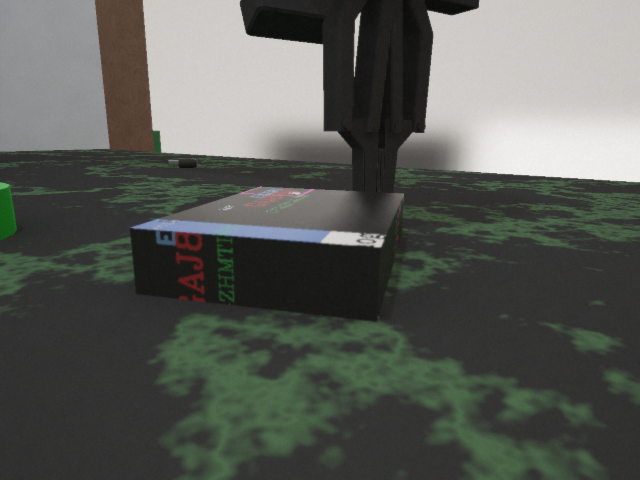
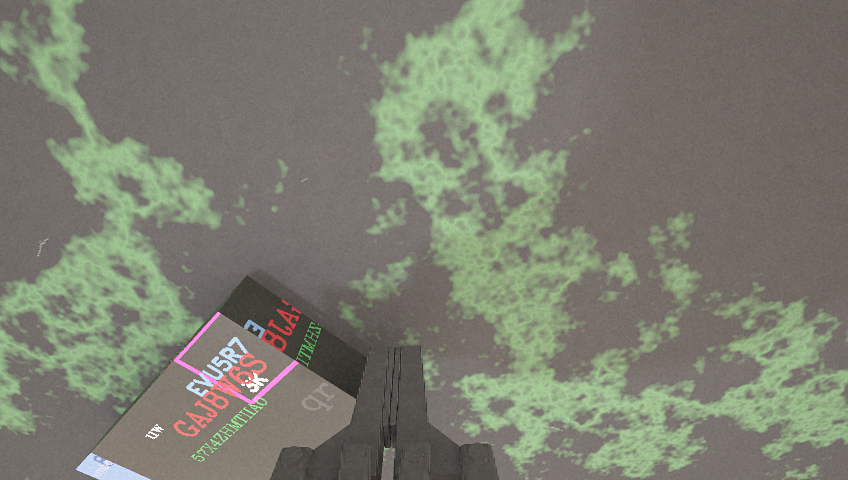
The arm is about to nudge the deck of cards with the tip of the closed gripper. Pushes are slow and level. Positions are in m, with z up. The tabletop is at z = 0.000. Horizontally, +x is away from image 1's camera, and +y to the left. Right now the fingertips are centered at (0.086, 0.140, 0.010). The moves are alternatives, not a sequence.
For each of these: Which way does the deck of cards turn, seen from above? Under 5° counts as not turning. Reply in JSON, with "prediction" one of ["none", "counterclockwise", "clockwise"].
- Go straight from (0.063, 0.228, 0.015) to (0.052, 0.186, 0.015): {"prediction": "clockwise"}
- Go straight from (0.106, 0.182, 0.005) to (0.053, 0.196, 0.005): {"prediction": "counterclockwise"}
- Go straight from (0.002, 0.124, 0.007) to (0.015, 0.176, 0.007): {"prediction": "clockwise"}
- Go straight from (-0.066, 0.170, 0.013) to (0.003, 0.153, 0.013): {"prediction": "counterclockwise"}
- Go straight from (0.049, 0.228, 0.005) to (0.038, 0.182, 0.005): {"prediction": "clockwise"}
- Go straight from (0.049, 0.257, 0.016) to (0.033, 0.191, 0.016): {"prediction": "none"}
